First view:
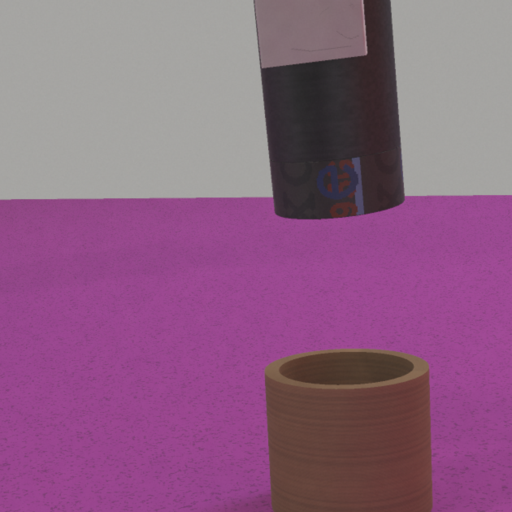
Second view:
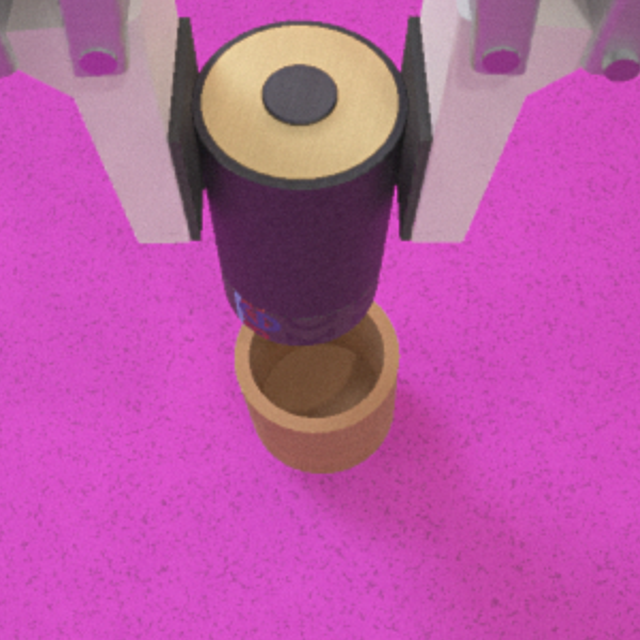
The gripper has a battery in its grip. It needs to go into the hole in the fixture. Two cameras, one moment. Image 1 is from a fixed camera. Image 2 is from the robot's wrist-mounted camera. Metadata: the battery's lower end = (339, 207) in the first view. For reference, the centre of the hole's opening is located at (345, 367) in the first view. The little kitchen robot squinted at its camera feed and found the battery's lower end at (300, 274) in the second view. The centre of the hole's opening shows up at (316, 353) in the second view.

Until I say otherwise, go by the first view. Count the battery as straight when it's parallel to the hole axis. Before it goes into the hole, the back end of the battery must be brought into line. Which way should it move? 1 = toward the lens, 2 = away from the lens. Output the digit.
2

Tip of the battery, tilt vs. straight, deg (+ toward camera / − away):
-3°

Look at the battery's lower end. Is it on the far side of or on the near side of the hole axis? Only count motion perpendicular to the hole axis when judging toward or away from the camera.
far side

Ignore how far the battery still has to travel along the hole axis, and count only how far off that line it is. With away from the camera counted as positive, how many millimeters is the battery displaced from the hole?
1 mm

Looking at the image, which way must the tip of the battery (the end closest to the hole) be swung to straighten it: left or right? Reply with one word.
left
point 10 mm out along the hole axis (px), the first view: (344, 330)
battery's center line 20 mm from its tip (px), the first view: (332, 129)
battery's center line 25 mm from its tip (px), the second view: (300, 215)
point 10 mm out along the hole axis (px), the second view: (314, 337)
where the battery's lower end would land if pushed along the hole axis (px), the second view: (311, 354)
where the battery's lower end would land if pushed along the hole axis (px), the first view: (345, 366)
